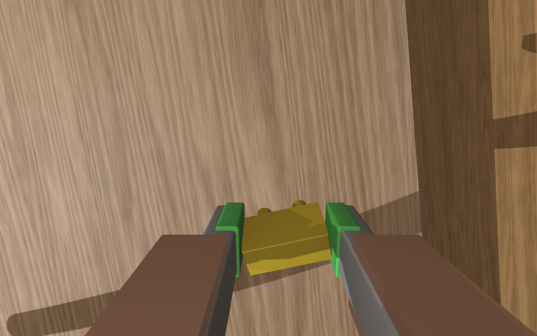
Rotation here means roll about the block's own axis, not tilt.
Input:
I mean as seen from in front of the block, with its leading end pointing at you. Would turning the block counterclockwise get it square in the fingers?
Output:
Yes

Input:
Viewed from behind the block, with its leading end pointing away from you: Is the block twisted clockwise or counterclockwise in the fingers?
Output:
Counterclockwise

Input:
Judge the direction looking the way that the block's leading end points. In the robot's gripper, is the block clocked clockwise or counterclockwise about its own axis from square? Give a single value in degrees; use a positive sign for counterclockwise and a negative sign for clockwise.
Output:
13.1

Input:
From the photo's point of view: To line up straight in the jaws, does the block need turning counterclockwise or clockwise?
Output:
Clockwise
